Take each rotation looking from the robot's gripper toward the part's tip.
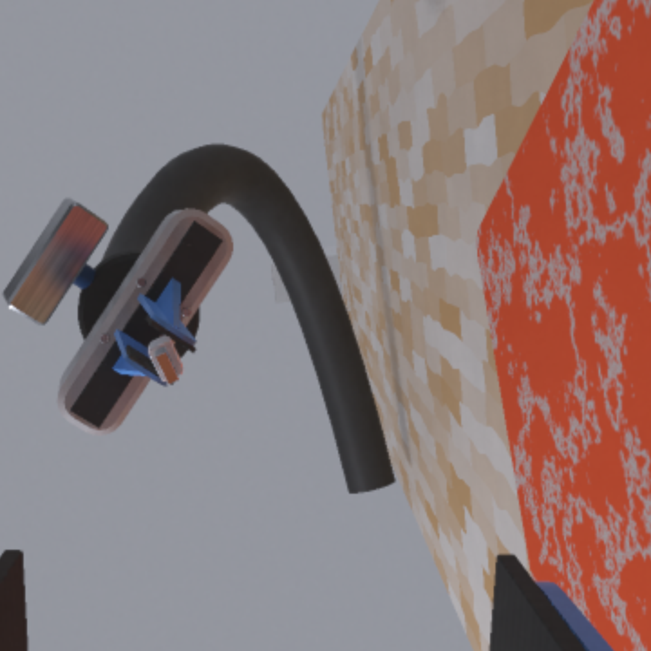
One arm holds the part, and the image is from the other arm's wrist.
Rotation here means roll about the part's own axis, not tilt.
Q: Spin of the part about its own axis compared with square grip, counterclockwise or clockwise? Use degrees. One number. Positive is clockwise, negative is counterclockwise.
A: -32
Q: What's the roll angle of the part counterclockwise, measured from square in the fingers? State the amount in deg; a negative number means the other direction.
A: 32
